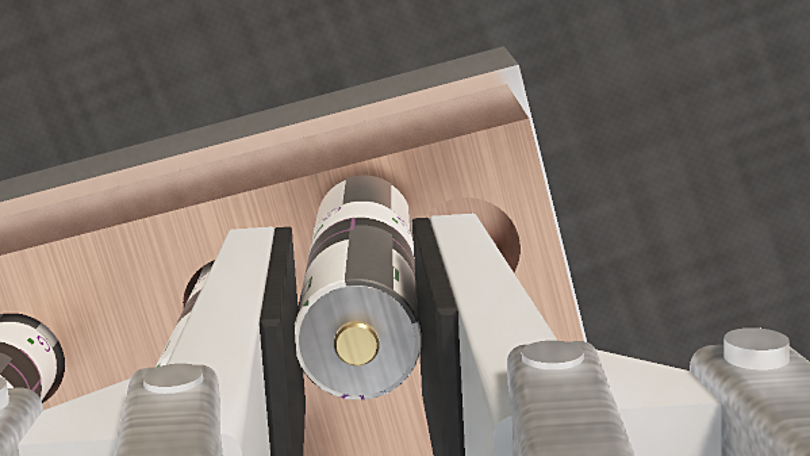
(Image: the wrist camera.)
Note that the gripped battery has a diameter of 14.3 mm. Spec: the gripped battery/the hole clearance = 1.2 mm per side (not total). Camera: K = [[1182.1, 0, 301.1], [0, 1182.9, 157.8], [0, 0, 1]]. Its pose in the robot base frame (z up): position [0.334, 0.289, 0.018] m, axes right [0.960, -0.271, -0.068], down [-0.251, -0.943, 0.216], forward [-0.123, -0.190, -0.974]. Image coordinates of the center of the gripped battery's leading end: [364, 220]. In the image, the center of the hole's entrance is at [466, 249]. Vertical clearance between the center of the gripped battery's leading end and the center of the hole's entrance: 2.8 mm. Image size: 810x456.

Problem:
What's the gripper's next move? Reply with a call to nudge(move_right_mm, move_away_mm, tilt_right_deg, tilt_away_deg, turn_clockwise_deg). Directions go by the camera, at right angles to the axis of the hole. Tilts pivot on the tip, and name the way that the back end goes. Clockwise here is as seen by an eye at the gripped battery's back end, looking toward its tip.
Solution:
nudge(15.1, 6.8, 0, 0, 0)
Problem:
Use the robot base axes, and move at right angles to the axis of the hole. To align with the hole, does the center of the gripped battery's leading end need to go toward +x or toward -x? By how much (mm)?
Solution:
+x, 13.7 mm
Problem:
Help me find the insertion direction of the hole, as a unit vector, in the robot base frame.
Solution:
[0.00, 0.00, -1.00]
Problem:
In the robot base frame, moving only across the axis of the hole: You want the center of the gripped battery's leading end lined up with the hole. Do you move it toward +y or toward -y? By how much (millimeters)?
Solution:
-y, 9.2 mm
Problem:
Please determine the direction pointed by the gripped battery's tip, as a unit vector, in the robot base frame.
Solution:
[0.00, 0.00, -1.00]
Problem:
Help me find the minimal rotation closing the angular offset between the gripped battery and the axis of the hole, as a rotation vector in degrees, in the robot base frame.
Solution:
[0, 0, 0]
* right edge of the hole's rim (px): [520, 245]
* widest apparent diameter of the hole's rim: 108 px
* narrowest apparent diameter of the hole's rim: 103 px
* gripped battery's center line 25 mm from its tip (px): [361, 271]
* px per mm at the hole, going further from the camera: 6.2
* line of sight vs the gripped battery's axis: 16°
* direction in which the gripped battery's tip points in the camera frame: [0.07, -0.22, 0.97]
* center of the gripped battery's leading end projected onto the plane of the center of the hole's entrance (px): [364, 215]
